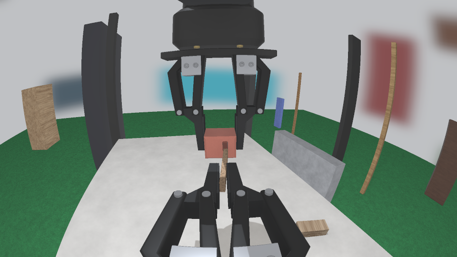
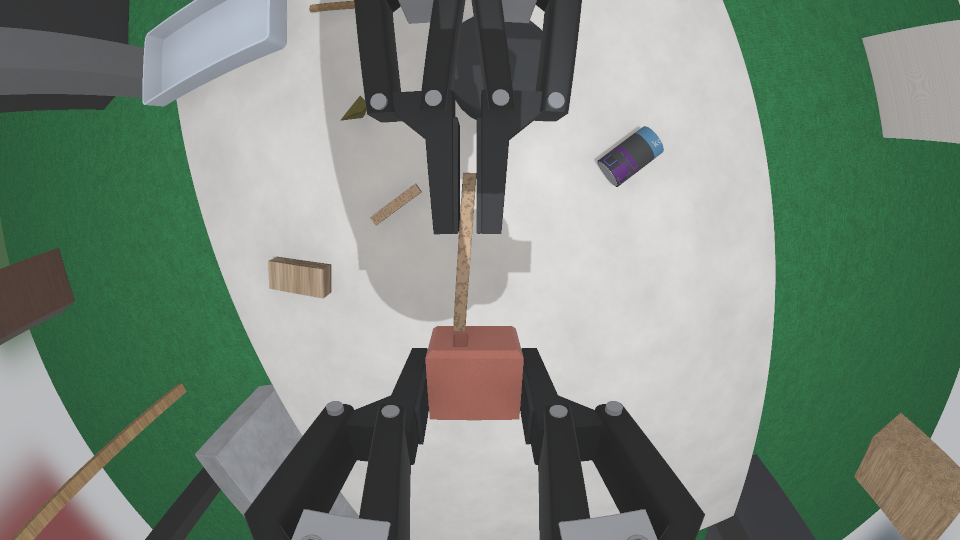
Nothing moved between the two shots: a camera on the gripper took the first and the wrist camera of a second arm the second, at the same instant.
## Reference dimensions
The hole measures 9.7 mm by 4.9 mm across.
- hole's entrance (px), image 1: [225, 146]
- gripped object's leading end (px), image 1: [225, 153]
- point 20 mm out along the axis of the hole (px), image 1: [225, 156]
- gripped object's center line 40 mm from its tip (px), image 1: [223, 179]
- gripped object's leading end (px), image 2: [459, 325]
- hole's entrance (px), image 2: [460, 340]
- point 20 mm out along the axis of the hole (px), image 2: [459, 278]
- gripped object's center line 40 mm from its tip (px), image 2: [468, 201]
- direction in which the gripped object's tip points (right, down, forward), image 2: [-0.07, 0.96, 0.25]
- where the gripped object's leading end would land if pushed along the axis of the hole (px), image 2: [459, 332]
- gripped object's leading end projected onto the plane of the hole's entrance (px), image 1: [225, 151]
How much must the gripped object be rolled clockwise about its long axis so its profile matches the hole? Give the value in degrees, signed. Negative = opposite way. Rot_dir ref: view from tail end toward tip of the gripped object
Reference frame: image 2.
0
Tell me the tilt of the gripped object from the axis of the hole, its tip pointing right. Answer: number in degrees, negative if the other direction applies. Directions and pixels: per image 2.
-4
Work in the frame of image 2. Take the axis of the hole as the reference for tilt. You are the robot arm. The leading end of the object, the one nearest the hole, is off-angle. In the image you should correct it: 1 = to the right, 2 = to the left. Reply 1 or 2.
1
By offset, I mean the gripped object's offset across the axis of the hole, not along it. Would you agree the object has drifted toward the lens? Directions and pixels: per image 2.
No
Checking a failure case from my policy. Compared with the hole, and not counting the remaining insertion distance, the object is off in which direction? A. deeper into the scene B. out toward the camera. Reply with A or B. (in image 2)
A
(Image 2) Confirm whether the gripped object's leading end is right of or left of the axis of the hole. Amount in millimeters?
0 mm
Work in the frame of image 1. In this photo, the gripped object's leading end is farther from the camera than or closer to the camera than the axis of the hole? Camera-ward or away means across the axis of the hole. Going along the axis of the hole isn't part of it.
farther
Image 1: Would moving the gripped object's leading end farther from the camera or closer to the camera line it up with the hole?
closer
